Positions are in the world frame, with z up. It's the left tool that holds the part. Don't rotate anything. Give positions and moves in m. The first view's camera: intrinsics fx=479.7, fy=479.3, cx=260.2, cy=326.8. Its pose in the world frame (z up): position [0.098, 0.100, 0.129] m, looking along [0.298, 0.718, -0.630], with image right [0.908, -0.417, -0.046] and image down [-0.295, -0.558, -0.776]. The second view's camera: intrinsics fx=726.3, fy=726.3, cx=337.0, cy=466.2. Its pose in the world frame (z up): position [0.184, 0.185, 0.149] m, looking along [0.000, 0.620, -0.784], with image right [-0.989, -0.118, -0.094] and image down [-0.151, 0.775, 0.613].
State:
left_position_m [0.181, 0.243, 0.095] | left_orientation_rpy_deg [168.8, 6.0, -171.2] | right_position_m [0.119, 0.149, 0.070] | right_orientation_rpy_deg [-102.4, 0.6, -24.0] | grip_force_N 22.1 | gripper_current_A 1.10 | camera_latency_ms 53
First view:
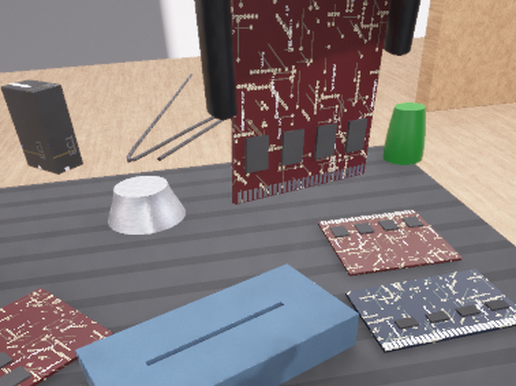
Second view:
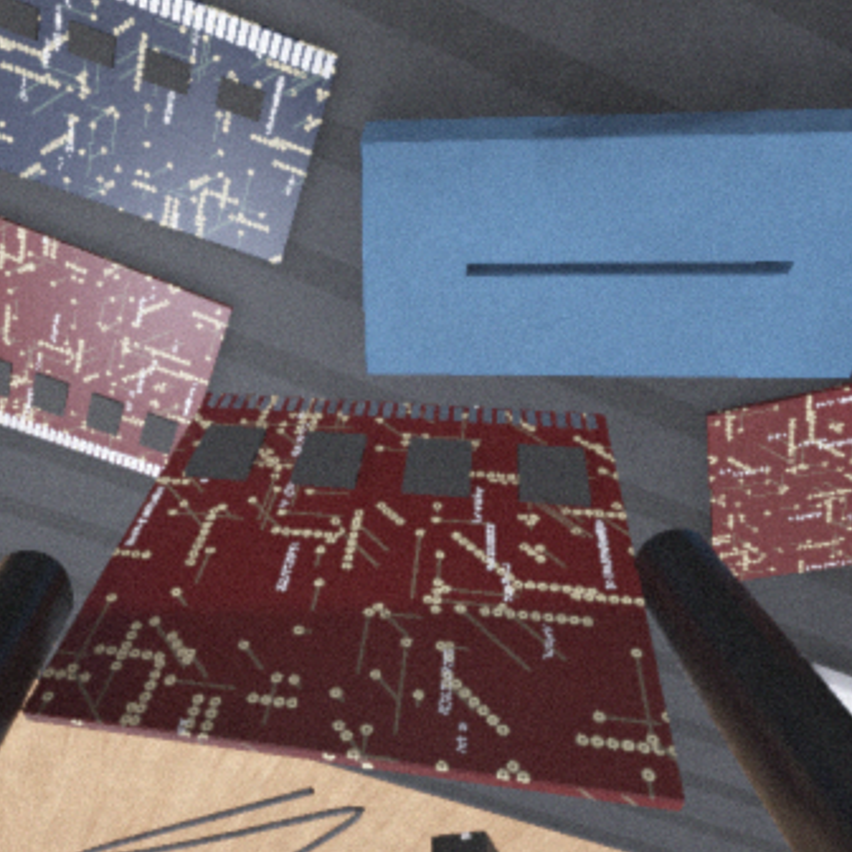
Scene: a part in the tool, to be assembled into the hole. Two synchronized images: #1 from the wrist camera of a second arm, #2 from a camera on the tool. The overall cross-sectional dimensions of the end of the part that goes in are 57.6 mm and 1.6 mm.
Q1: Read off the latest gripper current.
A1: 1.10 A
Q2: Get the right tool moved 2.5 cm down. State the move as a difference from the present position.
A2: [0.000, 0.000, -0.025]
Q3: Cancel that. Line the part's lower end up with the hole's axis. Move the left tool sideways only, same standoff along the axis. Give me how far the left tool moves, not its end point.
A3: [-0.040, -0.009, 0.000]
